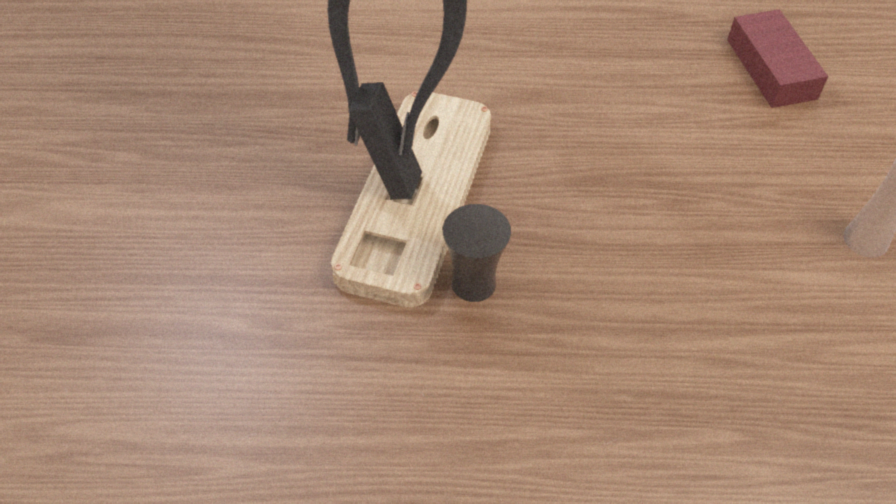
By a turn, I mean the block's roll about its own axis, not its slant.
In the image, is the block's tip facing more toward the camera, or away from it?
away

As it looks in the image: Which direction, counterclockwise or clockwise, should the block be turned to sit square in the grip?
counterclockwise

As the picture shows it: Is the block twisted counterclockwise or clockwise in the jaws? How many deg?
7° clockwise

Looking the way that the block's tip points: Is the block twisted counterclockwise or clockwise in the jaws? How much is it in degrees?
7° clockwise

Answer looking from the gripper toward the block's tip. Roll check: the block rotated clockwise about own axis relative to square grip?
yes
